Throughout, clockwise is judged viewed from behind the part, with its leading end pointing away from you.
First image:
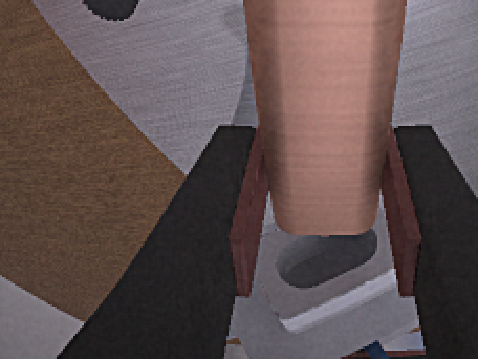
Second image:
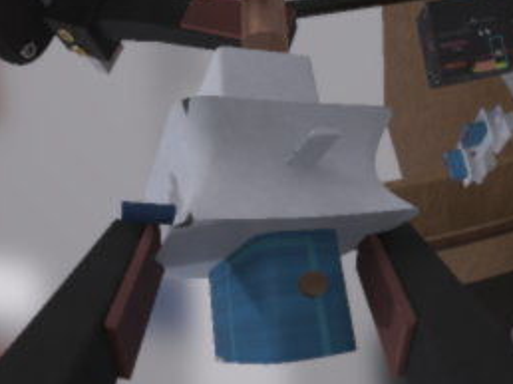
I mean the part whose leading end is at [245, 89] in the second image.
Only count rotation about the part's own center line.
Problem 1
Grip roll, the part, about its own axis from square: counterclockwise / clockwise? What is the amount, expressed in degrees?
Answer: Clockwise, 18°
